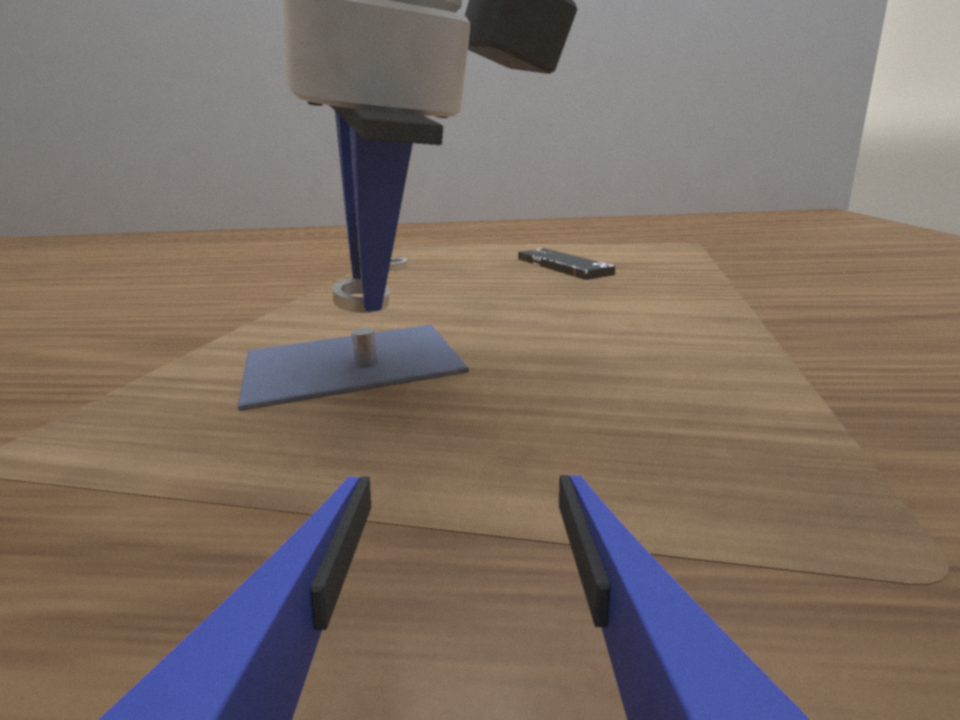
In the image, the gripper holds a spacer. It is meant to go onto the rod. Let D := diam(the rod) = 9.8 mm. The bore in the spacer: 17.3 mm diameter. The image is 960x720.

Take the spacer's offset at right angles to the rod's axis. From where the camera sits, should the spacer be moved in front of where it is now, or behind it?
in front
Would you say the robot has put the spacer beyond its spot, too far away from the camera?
Yes
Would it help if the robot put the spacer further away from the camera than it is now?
No
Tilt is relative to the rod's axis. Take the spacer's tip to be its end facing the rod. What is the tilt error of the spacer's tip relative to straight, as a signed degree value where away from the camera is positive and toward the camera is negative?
+9.5°
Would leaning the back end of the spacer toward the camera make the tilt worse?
Yes
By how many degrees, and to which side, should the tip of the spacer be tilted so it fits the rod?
7.8° to the right
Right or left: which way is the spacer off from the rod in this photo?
It's off to the right.
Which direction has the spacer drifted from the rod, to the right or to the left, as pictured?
It has drifted to the right.
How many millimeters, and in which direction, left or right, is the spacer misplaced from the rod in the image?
1.0 mm, right
